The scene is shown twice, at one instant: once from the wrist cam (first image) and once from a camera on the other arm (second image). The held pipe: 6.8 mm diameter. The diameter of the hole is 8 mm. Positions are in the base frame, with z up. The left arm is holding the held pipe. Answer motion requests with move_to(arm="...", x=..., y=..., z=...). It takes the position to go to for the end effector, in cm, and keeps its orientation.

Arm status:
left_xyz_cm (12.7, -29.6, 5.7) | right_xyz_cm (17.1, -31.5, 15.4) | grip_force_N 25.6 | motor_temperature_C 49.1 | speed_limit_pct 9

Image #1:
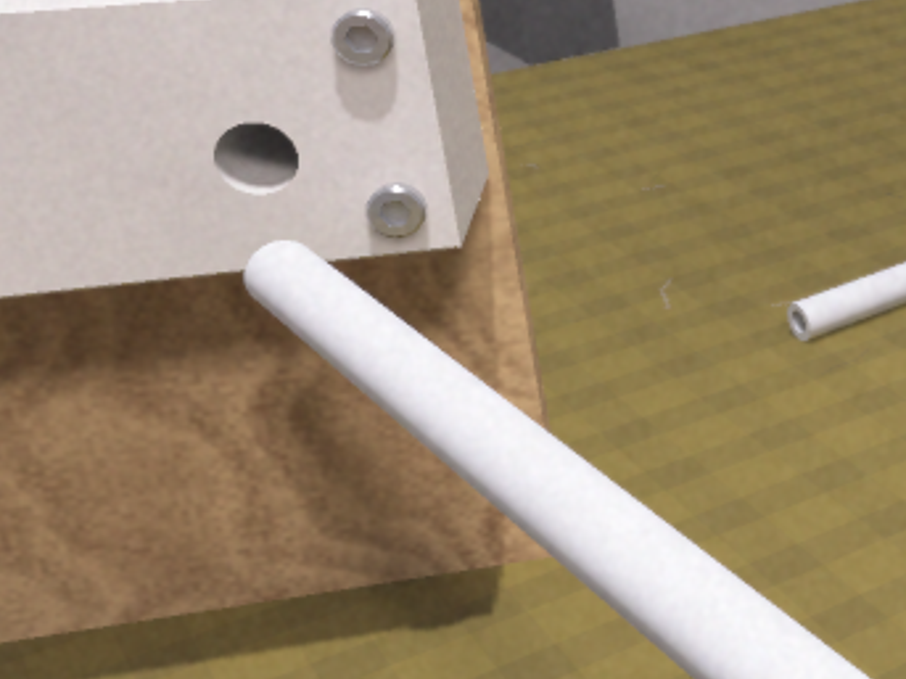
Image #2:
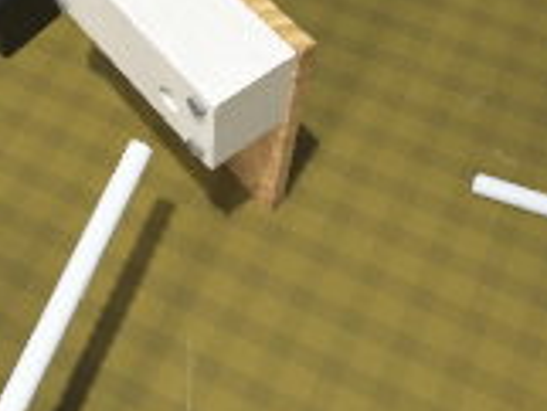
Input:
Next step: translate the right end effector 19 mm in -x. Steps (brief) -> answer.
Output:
Now at (17.1, -31.5, 15.4)
Move by (-1.9, 0.0, 0.0)
x: 17.1 - 1.9 = 15.2
y: -31.5 + 0.0 = -31.5
z: 15.4 + 0.0 = 15.4
Answer: move_to(arm="right", x=15.2, y=-31.5, z=15.4)
